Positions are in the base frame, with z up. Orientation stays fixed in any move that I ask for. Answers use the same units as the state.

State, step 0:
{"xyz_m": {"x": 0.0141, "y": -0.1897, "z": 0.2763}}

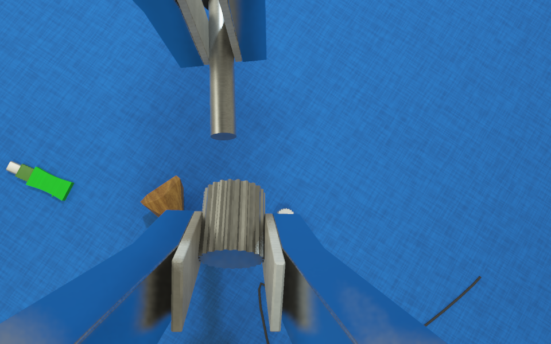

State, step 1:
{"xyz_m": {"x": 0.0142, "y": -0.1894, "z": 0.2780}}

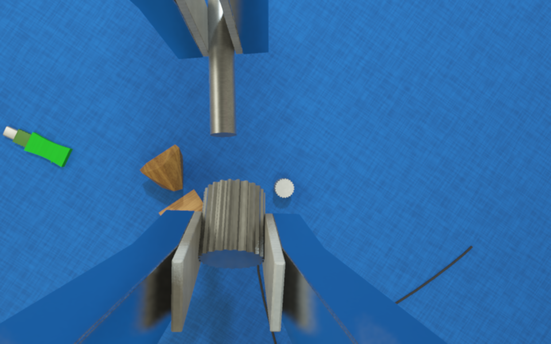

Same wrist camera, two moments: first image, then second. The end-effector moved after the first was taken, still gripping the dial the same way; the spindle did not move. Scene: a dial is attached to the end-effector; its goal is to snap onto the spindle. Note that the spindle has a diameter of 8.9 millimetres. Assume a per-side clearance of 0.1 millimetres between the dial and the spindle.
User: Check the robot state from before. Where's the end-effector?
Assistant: {"x": 0.0142, "y": -0.1894, "z": 0.2780}

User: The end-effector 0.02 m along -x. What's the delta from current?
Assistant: {"x": -0.0200, "y": 0.0000, "z": 0.0000}

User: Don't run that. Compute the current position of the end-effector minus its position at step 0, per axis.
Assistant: {"x": 0.0001, "y": 0.0003, "z": 0.0017}
